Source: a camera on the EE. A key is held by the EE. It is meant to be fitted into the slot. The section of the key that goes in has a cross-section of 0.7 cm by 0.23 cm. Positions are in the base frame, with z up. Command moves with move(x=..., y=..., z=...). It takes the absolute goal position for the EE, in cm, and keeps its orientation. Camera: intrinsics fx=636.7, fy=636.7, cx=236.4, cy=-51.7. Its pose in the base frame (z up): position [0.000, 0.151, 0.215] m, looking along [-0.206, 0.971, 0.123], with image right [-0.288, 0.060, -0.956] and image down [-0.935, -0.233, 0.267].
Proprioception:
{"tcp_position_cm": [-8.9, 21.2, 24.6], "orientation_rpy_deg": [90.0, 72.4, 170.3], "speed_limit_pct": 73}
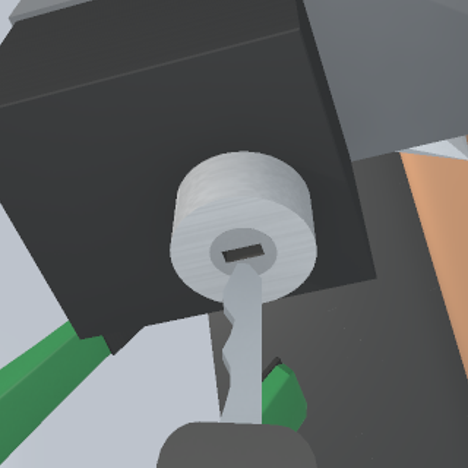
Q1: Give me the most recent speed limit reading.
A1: 73%
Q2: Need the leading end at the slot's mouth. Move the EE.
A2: move(x=-8.8, y=21.5, z=24.6)
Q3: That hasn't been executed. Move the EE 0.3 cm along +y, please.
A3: move(x=-8.9, y=21.5, z=24.6)
